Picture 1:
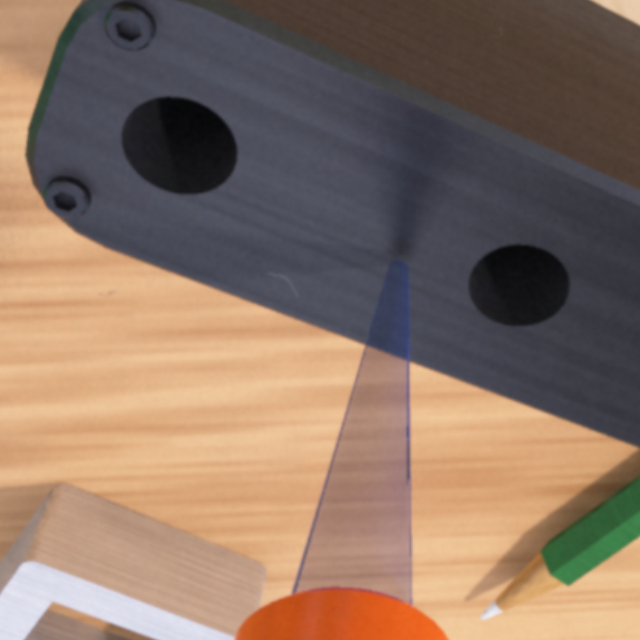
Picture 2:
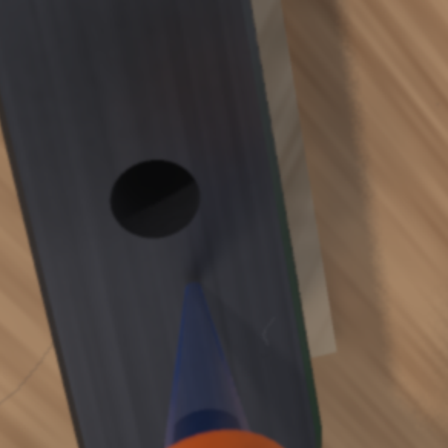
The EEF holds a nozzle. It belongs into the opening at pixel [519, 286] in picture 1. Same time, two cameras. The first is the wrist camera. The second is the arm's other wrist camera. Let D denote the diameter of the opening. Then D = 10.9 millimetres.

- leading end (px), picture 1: (398, 268)
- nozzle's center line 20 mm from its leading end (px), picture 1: (379, 405)
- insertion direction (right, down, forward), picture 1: [-0.07, -0.59, 0.80]
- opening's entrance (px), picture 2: (155, 199)
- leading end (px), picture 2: (193, 289)
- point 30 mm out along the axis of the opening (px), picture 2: (140, 309)
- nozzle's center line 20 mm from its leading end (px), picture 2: (200, 365)
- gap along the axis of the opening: 1.6 mm
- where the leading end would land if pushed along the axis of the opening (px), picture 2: (193, 283)
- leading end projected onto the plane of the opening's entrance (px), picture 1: (399, 259)
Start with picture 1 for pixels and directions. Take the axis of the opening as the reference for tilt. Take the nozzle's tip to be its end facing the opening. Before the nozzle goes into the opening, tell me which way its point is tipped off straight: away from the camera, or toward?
Toward
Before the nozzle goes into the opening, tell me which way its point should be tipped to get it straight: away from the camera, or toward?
Away
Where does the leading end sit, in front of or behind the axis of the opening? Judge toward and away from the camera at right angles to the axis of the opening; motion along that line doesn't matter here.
in front
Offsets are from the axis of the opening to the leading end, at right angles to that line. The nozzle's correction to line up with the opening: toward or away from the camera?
Away
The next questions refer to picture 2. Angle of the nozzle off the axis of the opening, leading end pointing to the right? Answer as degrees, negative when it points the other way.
-3.1
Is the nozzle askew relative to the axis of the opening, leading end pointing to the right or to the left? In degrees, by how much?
3.1° left
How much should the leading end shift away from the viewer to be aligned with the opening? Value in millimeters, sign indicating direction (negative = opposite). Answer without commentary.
-11.8
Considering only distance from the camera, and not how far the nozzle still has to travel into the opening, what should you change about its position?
Move it closer to the camera
